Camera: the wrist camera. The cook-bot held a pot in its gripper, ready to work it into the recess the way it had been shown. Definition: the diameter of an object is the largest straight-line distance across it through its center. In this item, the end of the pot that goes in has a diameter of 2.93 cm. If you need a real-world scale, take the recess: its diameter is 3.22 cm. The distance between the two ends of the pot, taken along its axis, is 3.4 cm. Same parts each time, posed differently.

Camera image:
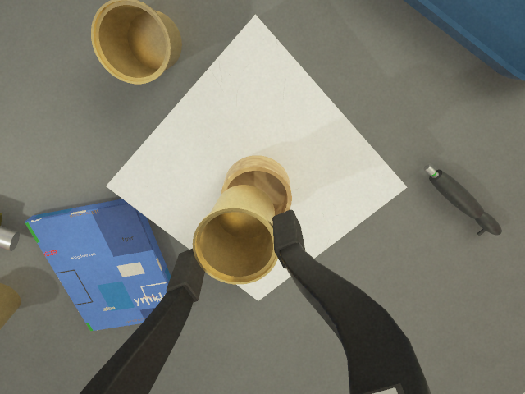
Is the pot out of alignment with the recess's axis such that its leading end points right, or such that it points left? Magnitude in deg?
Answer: 3° right
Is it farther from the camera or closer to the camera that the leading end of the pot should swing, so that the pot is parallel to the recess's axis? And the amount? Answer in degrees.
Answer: 4° closer
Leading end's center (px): [244, 212]

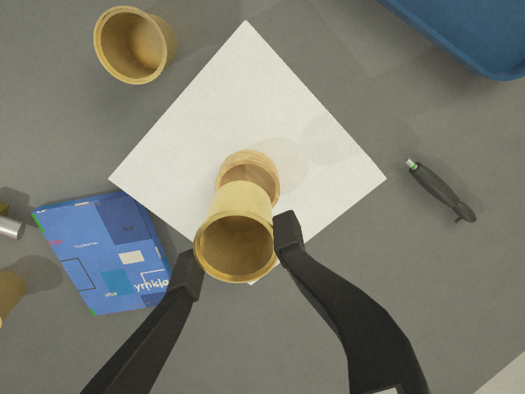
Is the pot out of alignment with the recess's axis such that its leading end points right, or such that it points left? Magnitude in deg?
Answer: 0°
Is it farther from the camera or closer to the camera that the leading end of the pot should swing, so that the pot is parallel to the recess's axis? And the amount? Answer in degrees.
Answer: 0°
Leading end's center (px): [241, 208]

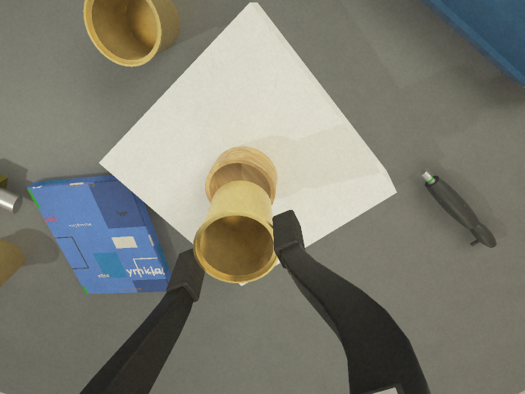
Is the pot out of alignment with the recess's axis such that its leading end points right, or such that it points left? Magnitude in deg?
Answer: 5° left
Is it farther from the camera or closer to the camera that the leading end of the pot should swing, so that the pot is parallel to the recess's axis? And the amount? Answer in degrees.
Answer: 5° closer
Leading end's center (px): [241, 207]

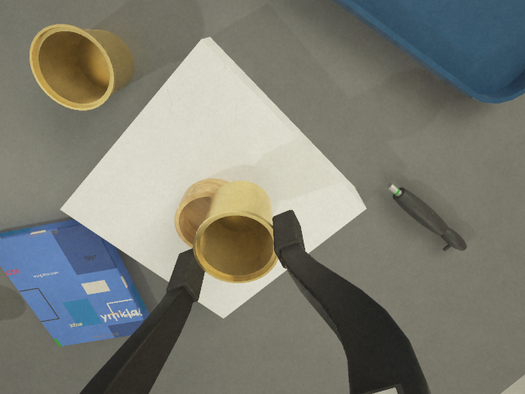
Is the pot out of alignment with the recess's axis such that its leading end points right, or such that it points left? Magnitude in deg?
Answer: 0°
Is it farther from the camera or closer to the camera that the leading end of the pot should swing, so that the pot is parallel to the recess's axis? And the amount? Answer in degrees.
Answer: 0°
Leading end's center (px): [241, 207]

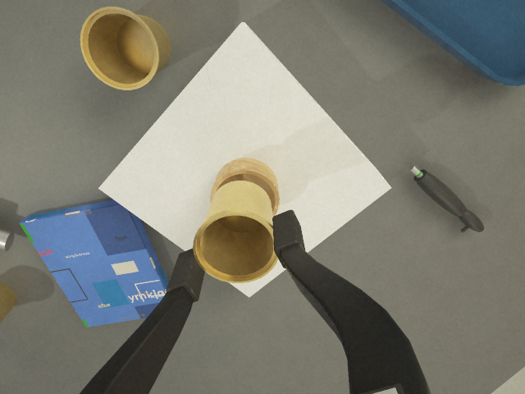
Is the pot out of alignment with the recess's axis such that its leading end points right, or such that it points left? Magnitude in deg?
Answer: 0°
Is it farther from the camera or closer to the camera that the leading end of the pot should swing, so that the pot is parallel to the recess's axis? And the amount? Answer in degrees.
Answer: 0°
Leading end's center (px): [241, 207]

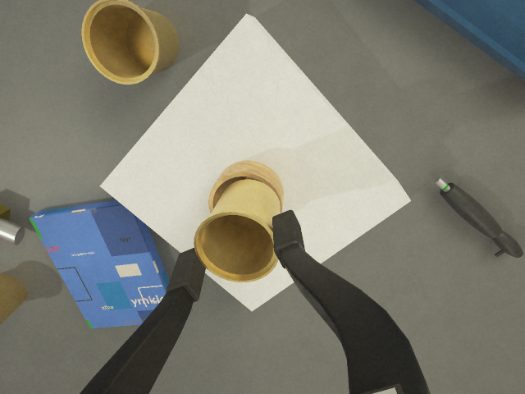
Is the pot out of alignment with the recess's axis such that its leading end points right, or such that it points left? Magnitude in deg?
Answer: 0°
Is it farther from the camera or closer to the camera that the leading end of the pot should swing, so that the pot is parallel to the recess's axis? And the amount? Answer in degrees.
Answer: 3° farther
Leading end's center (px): [250, 206]
